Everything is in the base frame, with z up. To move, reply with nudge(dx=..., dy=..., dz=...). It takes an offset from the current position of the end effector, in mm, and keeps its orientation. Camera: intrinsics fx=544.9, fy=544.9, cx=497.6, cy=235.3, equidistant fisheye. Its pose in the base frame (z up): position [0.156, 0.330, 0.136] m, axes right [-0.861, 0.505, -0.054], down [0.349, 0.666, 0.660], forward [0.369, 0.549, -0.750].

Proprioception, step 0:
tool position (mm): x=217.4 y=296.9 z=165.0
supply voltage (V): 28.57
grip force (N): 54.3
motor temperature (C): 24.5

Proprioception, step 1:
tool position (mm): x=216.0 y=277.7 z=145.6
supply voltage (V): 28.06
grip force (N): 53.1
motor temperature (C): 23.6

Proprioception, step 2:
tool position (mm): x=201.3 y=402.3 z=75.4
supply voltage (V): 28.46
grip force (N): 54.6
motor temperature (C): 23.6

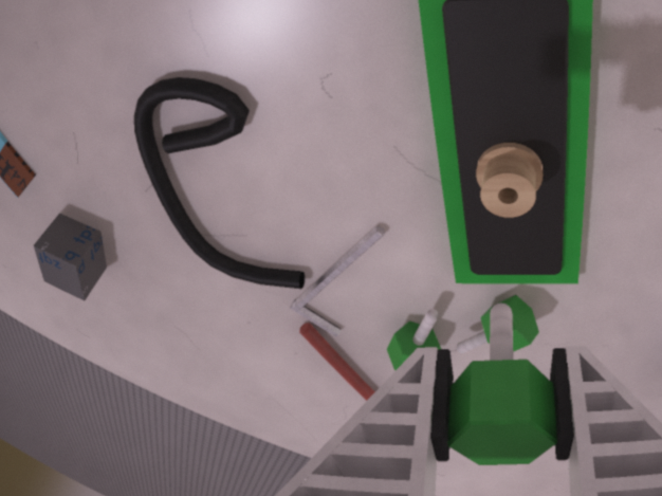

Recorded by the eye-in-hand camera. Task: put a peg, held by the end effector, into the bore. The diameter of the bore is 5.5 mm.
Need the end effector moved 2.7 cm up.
nudge(dx=0.0, dy=0.0, dz=27.0)
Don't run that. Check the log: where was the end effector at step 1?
x=216.0 y=277.7 z=145.6
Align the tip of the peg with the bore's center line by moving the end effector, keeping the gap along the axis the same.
nudge(dx=1.5, dy=2.2, dz=0.0)
